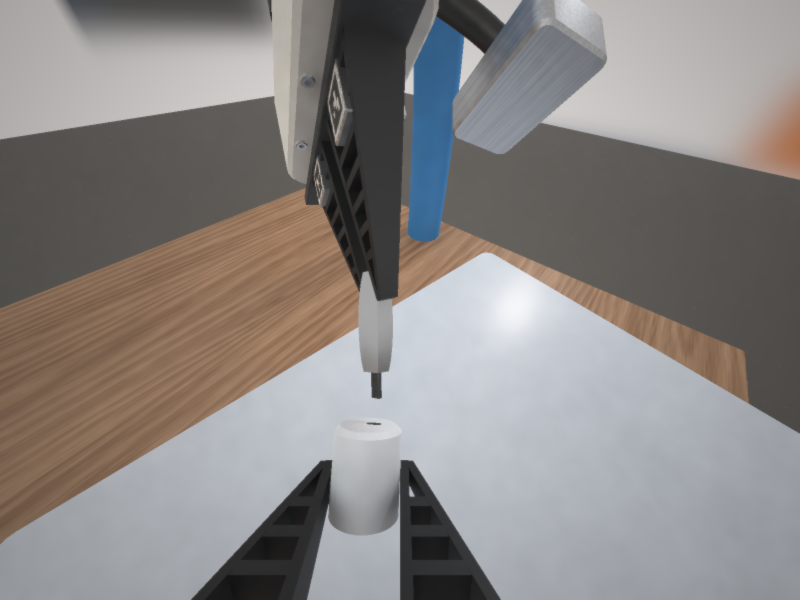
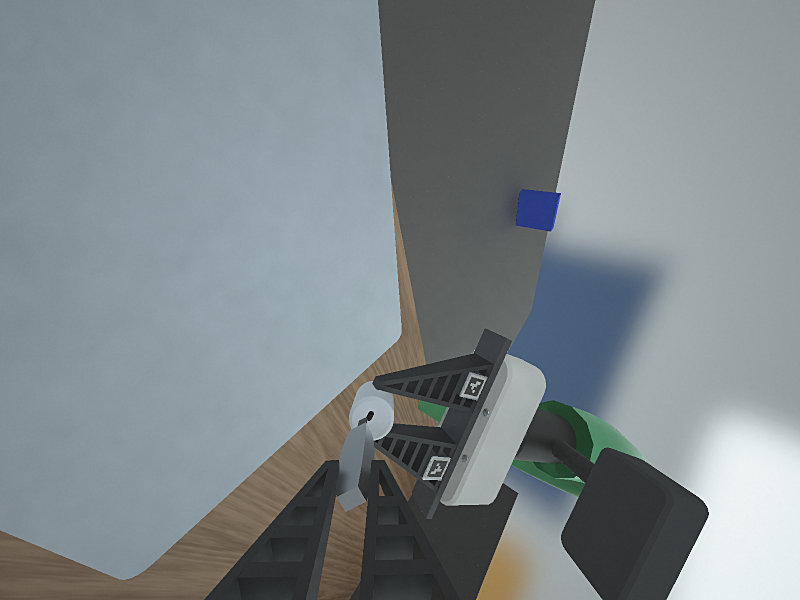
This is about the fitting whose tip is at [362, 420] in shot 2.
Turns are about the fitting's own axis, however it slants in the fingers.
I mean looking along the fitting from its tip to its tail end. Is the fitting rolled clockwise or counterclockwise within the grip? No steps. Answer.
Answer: Clockwise
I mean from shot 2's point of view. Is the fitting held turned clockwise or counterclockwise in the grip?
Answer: Counterclockwise
